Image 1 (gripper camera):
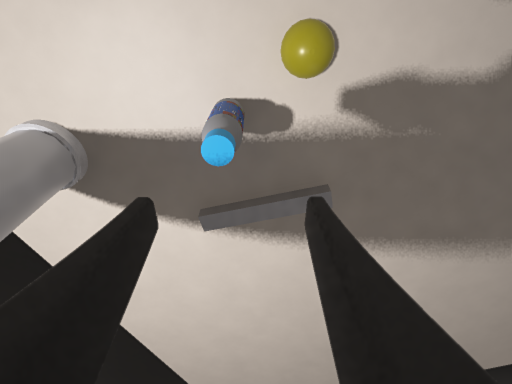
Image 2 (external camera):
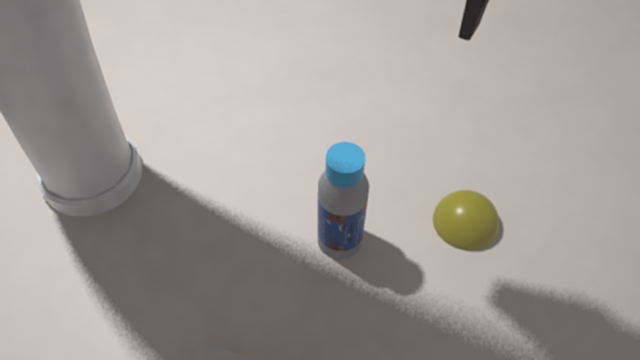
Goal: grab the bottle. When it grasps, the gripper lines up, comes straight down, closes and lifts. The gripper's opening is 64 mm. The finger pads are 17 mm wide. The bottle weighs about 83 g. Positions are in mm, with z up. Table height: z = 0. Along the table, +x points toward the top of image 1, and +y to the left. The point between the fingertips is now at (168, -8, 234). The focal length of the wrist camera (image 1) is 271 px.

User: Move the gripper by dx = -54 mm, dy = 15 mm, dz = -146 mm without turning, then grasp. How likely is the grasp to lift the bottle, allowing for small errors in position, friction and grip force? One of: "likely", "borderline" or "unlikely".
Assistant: unlikely
